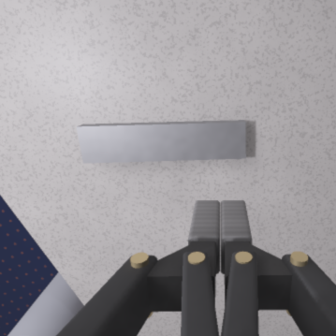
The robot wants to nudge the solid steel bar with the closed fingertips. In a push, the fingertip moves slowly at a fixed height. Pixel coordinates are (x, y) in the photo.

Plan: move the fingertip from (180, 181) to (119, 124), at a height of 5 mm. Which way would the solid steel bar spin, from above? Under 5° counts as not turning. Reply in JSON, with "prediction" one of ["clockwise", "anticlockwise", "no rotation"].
{"prediction": "clockwise"}
